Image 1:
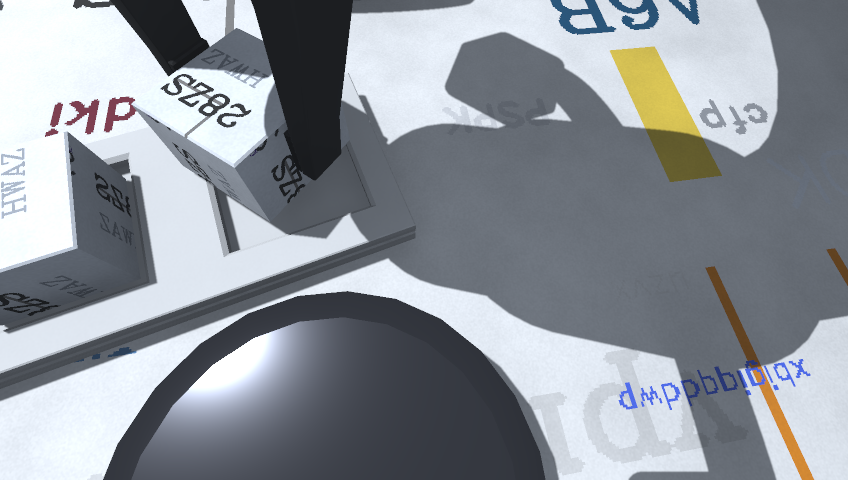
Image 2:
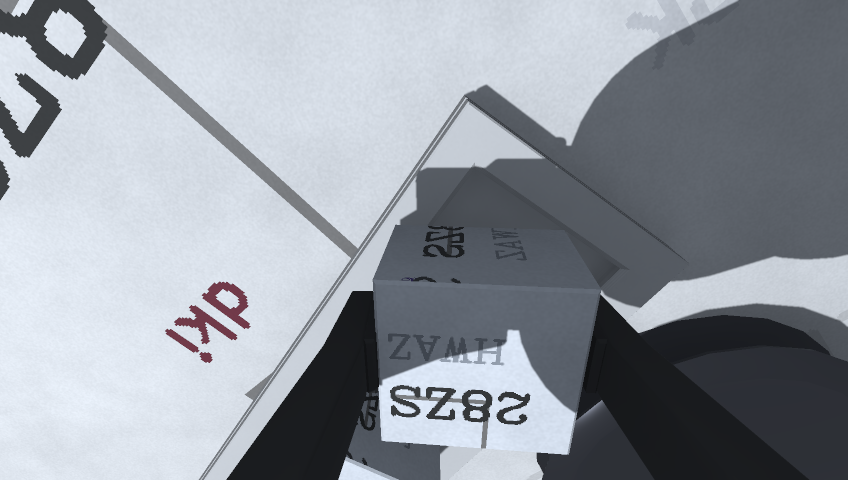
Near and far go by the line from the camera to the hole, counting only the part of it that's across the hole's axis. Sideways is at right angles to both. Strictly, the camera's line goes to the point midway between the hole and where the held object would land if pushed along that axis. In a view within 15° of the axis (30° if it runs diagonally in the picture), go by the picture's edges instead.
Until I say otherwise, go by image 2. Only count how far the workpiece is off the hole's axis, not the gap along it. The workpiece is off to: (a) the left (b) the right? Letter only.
a

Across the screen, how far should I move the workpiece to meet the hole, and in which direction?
4.7 mm to the right

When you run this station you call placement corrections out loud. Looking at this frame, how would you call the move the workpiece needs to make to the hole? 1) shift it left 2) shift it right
2

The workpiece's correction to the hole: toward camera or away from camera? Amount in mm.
Away from camera, 1.7 mm.

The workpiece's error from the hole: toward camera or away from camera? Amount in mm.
Toward camera, 1.7 mm.

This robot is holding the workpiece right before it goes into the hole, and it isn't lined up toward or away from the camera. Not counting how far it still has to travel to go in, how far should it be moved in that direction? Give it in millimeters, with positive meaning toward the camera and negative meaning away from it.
-1.7 mm

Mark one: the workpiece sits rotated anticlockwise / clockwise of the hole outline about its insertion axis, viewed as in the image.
anticlockwise

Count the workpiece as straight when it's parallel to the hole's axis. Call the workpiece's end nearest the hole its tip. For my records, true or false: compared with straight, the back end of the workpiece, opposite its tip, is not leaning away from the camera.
True

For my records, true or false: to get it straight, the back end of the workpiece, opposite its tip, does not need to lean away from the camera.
False

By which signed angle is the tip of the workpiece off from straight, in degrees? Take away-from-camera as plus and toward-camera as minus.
+4°

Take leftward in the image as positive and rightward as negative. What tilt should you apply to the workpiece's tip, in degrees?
4°

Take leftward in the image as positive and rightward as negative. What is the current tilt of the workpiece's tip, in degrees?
-4°

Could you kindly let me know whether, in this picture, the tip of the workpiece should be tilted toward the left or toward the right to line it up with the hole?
The tip should be tilted toward the left.
